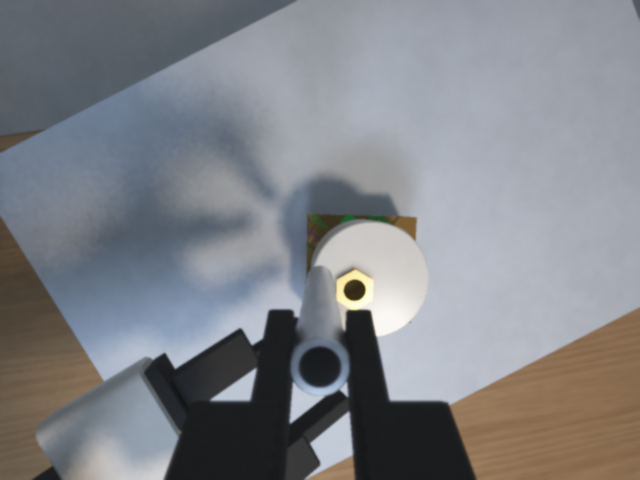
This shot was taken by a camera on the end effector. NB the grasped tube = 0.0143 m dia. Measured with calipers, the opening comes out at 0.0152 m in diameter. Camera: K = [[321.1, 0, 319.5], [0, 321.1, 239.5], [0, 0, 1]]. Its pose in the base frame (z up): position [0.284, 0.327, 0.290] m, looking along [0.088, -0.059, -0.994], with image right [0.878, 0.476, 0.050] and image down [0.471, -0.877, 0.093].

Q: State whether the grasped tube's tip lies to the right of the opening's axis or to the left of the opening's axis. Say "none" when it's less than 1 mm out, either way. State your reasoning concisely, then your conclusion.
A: Leading end at [320, 277], opening at [354, 290]
Gap along the axis ≈ 23.7 mm
Pushed straight in, it lands at [318, 270]
Its miss has a component of 36.7 px to the left
Scale that way ≈ 1.54 px/mm
Offset = 36.7 / 1.54 = 23.8 mm
=> Left
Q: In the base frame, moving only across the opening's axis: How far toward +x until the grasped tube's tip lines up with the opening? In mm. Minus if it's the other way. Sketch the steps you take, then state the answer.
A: Move to the right ≈ 23.8 mm, along [0.88, 0.48, 0.00]
Move toward the bottom of the picture ≈ 13.6 mm, along [0.48, -0.88, 0.00]
x: 23.8 × 0.88 + 13.6 × 0.48 = 27.5 mm
=> +27.5
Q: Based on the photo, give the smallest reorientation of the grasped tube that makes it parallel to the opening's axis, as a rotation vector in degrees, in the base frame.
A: [0, 3, 0]
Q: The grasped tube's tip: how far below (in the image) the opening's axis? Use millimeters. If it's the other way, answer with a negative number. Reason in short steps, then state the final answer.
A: Leading end at [320, 277], opening at [354, 290]
Gap along the axis ≈ 23.7 mm
Pushed straight in, it lands at [318, 270]
Its miss has a component of 20.7 px toward the top of the picture
Scale that way ≈ 1.53 px/mm
Offset = 20.7 / 1.53 = 13.5 mm
=> -13.5
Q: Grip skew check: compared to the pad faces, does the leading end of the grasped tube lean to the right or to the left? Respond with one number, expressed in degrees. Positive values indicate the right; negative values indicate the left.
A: 0
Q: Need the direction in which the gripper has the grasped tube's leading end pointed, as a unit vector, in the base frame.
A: [0.05, 0.00, -1.00]
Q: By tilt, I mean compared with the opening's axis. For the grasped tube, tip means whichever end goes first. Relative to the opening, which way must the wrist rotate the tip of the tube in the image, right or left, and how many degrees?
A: Left, 3 degrees
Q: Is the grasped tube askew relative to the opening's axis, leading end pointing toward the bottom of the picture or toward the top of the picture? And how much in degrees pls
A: Down, 1 deg
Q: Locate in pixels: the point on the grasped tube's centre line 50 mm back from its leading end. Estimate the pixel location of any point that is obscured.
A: [320, 300]
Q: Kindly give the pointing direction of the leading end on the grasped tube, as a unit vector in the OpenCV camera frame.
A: [0.00, -0.07, 1.00]
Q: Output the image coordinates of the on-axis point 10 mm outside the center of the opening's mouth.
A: [357, 294]
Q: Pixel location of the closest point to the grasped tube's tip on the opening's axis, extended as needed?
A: [361, 300]
